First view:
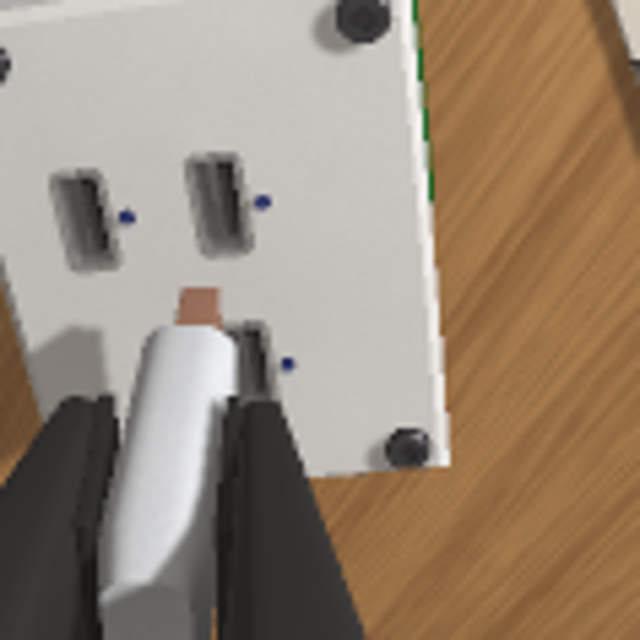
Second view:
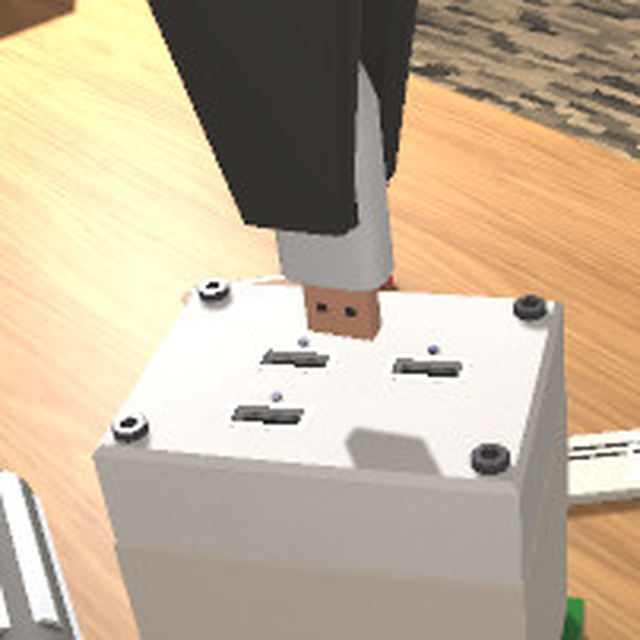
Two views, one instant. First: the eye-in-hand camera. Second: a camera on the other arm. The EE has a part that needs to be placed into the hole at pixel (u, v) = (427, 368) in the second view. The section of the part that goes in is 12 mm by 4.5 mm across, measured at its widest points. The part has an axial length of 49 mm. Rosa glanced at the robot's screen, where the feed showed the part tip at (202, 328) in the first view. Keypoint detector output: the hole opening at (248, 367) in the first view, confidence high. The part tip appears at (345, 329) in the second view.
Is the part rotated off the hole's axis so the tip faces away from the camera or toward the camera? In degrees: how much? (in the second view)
away, 2°

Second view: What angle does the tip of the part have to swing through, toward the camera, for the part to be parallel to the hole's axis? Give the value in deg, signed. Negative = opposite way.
2

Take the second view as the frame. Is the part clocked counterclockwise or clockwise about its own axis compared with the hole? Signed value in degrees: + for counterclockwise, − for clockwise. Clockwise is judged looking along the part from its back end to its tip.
-8

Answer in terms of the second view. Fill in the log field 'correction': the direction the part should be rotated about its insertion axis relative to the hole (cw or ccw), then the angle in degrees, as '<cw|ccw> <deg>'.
ccw 8

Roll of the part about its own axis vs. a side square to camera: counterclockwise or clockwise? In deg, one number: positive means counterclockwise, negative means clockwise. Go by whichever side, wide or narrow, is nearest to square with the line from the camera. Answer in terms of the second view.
-27

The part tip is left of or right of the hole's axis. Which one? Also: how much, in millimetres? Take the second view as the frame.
left, 13.3 mm

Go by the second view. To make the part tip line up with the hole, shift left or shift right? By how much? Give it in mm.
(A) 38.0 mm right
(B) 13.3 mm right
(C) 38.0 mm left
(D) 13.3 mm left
B
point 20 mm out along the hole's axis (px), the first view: (242, 467)
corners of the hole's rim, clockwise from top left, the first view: (222, 330), (260, 326), (273, 403), (237, 407)
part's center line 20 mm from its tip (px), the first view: (183, 435)
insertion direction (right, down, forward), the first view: [0.03, -0.60, 0.80]
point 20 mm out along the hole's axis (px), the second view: (418, 270)
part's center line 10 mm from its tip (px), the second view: (338, 281)
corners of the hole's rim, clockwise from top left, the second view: (395, 357), (464, 362), (459, 378), (389, 373)
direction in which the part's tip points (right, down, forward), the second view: [0.09, 0.80, 0.60]
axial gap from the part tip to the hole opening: 9.4 mm
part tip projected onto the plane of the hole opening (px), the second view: (350, 374)
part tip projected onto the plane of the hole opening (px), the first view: (207, 286)

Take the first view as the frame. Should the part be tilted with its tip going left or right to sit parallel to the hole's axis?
left

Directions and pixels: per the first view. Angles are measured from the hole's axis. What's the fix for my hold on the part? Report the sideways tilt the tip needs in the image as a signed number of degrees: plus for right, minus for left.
-2°

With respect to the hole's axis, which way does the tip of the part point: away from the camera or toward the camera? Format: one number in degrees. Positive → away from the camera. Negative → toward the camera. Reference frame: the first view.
-1

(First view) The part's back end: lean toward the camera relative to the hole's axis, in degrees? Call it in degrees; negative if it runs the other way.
-1
